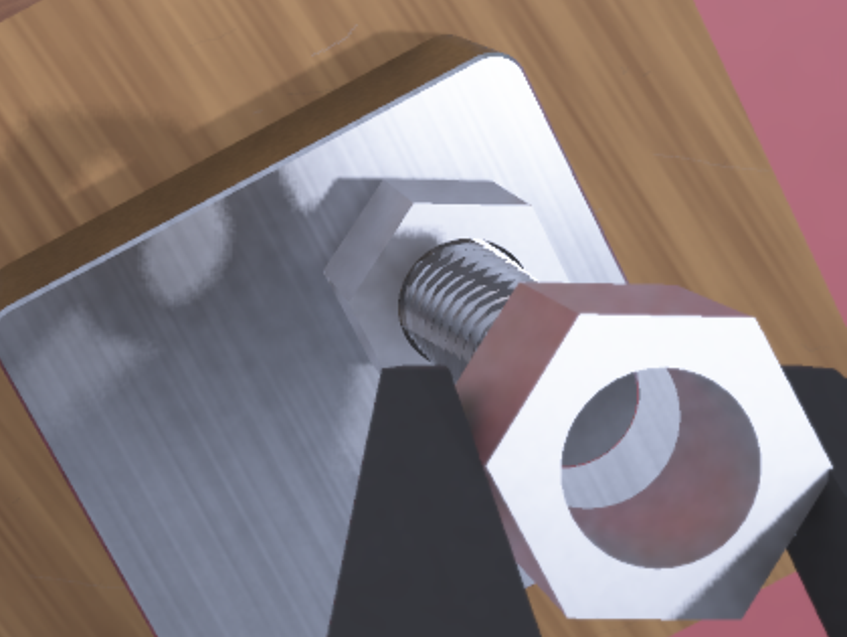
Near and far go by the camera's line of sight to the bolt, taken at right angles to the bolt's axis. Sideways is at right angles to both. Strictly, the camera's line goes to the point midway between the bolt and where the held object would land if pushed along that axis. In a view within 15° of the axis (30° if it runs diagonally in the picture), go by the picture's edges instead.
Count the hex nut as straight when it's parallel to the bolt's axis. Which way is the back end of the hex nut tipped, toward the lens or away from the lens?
Toward the lens

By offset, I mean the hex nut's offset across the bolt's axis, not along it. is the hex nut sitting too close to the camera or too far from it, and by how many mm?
too close to the camera, 3 mm

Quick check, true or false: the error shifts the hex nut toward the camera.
True

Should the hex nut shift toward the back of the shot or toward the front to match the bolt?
Toward the back

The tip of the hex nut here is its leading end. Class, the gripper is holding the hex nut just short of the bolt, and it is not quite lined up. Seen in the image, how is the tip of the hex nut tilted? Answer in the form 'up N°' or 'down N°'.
down 4°

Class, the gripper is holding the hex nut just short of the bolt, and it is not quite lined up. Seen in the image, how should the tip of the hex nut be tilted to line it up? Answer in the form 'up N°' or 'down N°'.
up 4°
